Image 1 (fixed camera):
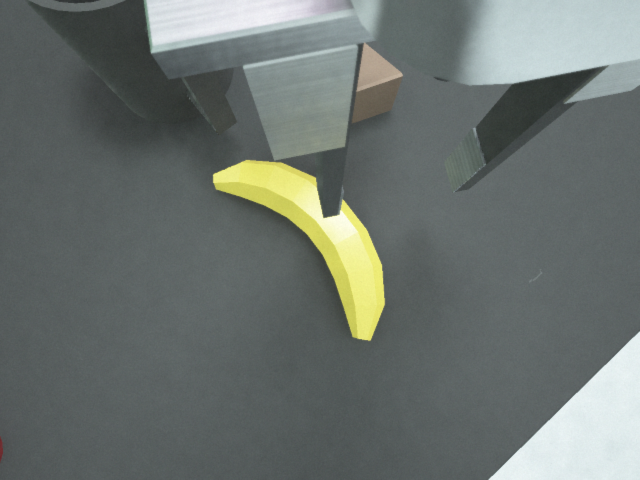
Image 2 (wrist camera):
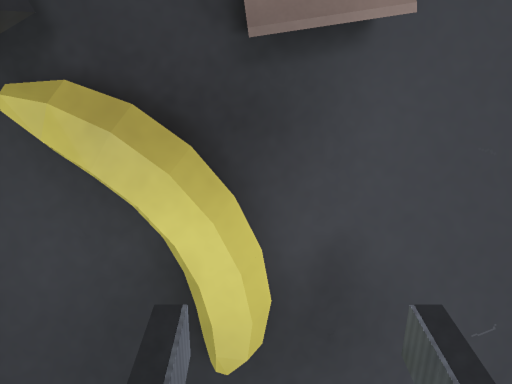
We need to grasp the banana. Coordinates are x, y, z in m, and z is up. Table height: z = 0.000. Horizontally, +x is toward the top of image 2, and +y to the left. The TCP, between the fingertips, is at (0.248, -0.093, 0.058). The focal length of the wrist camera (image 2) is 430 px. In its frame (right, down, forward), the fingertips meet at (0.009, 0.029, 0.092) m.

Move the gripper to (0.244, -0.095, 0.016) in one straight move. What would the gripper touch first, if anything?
The banana
